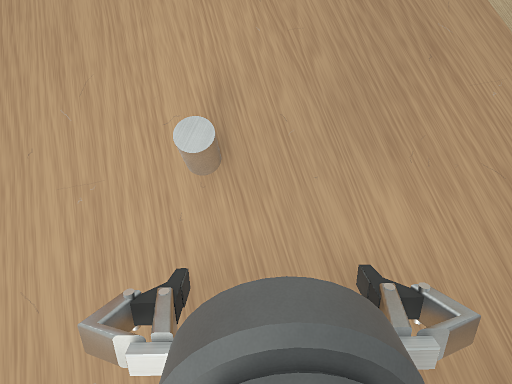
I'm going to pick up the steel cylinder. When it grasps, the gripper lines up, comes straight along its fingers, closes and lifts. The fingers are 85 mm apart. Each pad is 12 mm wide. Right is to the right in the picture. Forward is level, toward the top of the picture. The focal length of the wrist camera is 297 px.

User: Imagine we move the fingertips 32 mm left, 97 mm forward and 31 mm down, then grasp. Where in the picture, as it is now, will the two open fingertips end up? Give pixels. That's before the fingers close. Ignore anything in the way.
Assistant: (164, 139) and (283, 137)

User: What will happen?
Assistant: It's held firmly, and lifts cleanly.
